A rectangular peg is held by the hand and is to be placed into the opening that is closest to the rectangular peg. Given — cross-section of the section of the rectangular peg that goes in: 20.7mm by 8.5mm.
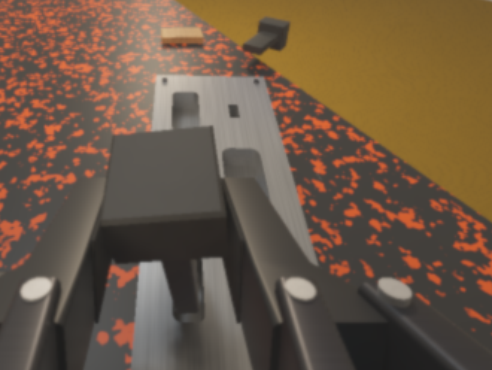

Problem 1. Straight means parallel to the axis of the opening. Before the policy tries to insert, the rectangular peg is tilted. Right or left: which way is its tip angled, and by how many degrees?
Right, 8 degrees
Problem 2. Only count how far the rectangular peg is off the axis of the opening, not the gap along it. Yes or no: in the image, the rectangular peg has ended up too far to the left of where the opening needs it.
Yes
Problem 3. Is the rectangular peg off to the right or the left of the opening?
It's off to the left.
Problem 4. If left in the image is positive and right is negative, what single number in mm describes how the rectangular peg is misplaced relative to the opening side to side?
+1 mm
